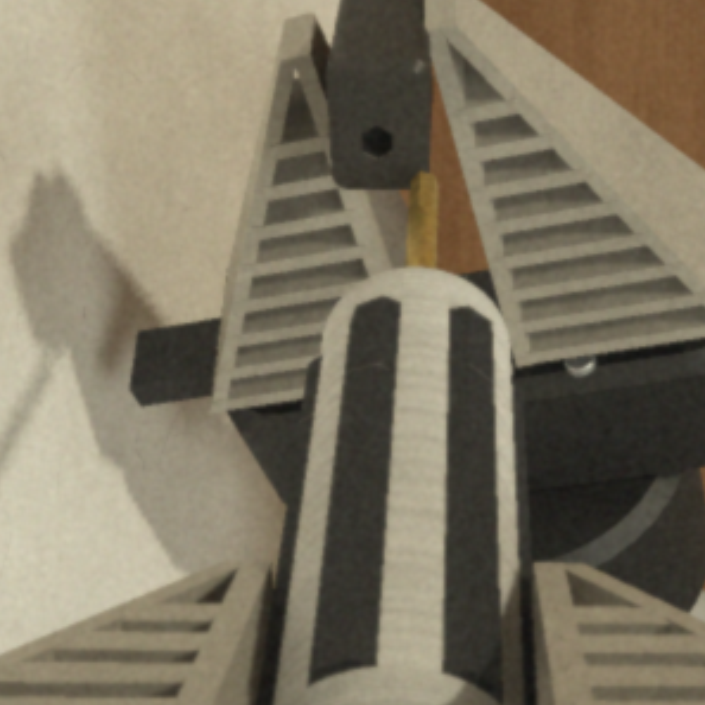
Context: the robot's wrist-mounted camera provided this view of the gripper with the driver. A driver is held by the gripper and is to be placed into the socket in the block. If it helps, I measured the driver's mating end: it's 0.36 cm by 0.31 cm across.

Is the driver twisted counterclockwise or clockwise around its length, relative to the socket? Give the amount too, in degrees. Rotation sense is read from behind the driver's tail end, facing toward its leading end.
counterclockwise, 15°
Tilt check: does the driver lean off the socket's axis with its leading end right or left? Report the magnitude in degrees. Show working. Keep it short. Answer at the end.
Leading end at x=424, y=183
50 mm back along its center line: x=413, y=401
If it were straight, that would be at x=413, y=401
The difference has a component of 0.0 px right
At about 9.87 px/mm, that's 0.0 / 9.87 = 0.0 mm
Its tail end leans asin(0.0 / 50) = 0° that way
=> 0°
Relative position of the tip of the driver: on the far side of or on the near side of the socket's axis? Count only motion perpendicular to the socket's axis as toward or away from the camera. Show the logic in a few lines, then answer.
Leading end at x=424, y=183, socket at x=376, y=142
Gap along the axis ≈ 2.7 mm
Pushed straight in, it lands at x=425, y=174
Its miss has a component of 26.9 px to the far side
Scale that way ≈ 7.4 px/mm
Offset = 26.9 / 7.4 = 3.6 mm
=> far side
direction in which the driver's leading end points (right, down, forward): [0.01, -0.64, 0.77]
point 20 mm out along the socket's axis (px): x=368, y=215
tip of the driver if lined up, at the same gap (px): x=375, y=151
